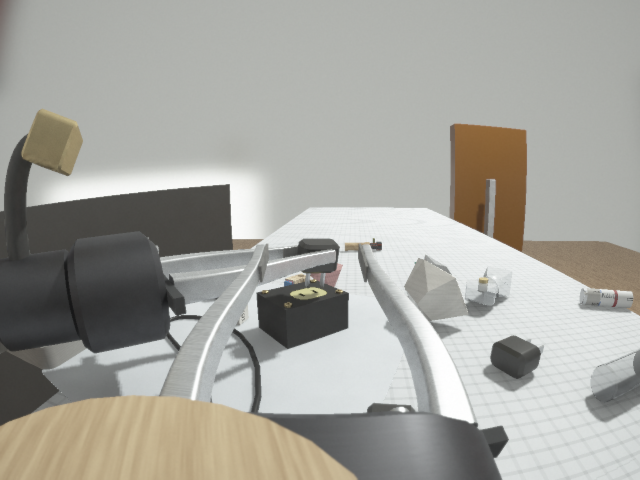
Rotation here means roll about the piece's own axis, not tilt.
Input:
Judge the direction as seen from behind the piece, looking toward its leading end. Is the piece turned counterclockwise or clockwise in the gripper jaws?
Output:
clockwise
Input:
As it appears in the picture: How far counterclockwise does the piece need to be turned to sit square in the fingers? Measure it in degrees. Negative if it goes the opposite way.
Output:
+19
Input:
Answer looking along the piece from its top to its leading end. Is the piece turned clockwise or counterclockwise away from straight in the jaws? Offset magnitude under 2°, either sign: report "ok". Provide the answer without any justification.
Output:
clockwise
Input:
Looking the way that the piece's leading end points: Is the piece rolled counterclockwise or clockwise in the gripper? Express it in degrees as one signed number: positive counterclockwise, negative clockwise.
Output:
-19
